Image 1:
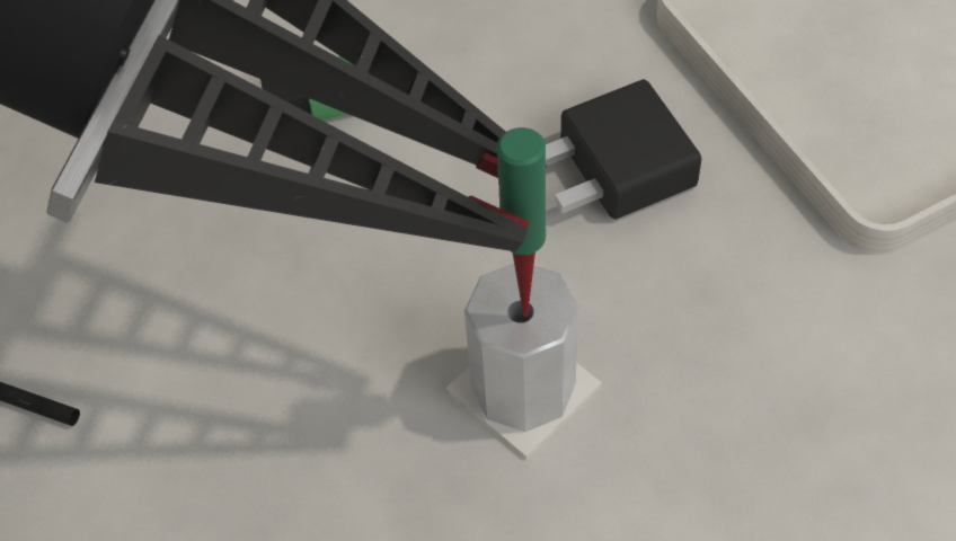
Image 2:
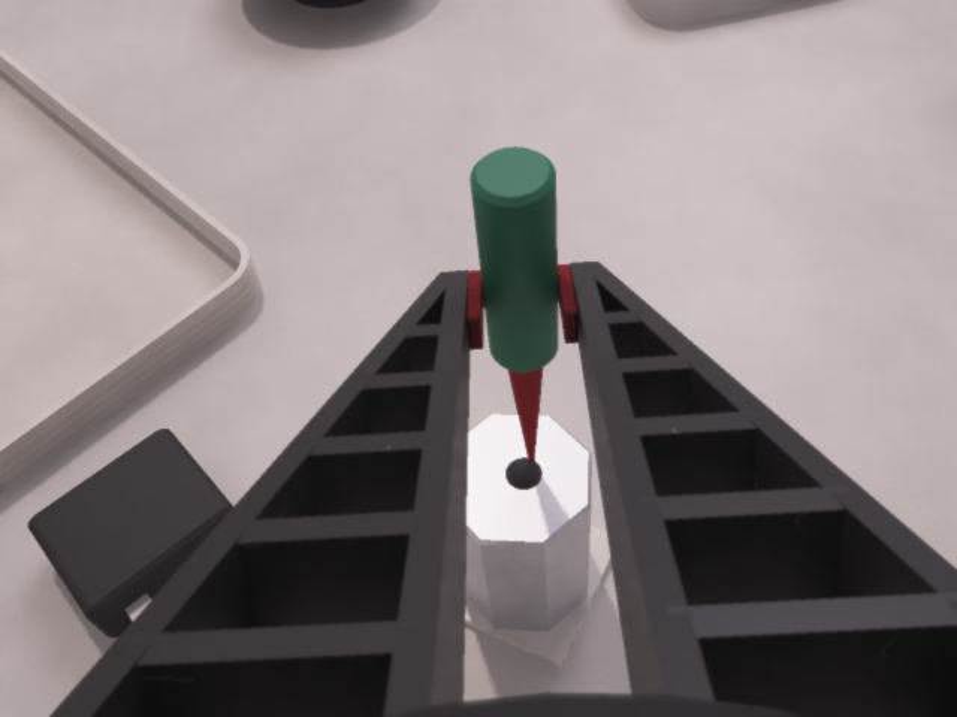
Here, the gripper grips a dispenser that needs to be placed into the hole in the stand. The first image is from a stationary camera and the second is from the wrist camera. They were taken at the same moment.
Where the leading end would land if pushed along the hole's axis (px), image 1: (525, 318)
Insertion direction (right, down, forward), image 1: [0.04, 0.55, 0.83]
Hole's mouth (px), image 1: (520, 311)
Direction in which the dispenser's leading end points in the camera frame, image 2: [0.08, 0.59, 0.80]
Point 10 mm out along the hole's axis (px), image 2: (521, 450)
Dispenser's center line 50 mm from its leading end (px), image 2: (522, 315)
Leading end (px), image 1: (525, 314)
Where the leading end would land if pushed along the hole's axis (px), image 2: (531, 465)
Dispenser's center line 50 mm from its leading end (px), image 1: (523, 219)
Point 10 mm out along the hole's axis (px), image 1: (520, 294)
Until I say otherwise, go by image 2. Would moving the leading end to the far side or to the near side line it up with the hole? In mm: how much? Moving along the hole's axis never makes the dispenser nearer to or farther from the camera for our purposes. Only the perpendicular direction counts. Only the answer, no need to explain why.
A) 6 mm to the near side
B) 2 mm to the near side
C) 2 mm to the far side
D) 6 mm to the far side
B
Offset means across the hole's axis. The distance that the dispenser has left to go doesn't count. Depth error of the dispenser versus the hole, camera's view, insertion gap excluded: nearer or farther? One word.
farther
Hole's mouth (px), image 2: (523, 473)
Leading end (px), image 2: (531, 460)
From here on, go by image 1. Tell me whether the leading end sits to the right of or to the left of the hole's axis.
Right
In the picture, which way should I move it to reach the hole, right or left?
left
